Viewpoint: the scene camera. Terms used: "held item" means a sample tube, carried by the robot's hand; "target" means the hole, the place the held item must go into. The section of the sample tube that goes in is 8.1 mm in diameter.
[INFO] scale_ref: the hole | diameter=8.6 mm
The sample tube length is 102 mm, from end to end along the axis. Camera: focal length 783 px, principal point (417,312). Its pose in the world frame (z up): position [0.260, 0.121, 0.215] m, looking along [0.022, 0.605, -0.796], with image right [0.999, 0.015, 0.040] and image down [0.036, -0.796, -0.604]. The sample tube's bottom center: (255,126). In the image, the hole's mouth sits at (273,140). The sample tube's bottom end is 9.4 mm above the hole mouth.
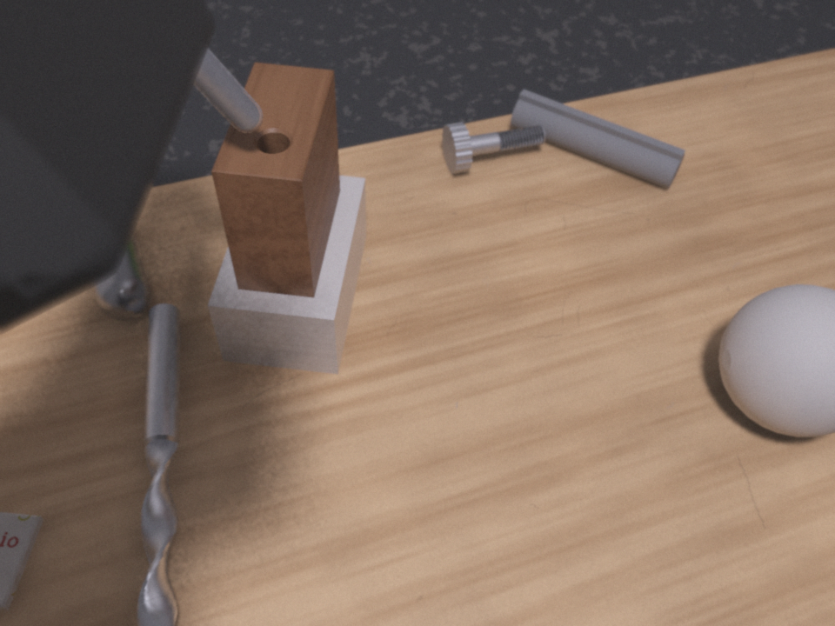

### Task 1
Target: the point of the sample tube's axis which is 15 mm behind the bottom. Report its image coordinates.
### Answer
(218,85)
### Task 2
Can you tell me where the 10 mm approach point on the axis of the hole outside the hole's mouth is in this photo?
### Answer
(268,109)
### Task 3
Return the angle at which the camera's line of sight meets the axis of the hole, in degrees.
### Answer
50
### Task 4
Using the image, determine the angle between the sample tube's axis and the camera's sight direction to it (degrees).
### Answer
55
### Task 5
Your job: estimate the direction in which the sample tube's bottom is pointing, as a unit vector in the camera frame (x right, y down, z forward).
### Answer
[0.42, 0.45, 0.79]
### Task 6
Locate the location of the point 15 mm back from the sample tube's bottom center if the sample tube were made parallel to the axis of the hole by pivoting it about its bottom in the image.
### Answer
(247,75)
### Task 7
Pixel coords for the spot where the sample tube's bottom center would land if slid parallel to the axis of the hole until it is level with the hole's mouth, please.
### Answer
(260,155)
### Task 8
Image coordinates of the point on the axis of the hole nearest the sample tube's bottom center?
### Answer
(269,111)
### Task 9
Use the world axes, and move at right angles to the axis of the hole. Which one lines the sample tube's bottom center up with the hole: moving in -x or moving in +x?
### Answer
+x
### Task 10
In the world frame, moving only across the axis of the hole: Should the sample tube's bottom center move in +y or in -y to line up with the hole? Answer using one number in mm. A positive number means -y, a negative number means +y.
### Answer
-6
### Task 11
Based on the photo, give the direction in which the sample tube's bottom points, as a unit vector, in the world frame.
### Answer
[0.46, 0.13, -0.88]
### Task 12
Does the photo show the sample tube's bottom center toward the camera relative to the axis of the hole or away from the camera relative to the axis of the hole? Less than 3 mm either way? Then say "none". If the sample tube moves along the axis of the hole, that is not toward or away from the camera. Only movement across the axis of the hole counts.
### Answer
Toward
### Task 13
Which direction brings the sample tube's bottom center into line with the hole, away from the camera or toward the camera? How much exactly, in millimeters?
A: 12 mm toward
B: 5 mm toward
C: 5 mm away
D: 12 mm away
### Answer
C
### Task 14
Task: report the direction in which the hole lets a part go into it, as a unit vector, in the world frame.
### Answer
[0.00, 0.00, -1.00]
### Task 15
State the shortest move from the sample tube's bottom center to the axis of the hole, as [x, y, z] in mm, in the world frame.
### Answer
[2.6, 5.8, 0.0]
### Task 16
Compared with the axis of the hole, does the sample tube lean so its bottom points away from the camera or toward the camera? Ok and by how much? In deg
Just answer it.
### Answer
1° away
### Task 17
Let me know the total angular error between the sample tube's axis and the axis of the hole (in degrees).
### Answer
28
